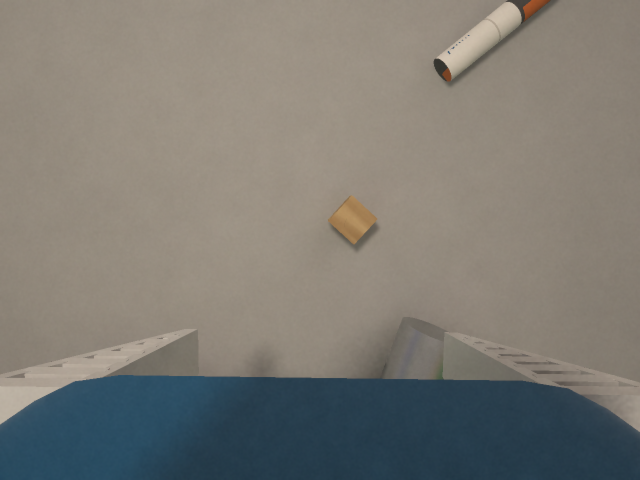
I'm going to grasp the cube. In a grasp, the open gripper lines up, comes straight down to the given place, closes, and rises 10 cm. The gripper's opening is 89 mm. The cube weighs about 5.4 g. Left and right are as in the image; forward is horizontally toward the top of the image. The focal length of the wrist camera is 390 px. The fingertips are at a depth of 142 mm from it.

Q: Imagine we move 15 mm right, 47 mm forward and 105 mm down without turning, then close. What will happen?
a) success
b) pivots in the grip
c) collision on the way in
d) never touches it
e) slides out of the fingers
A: a
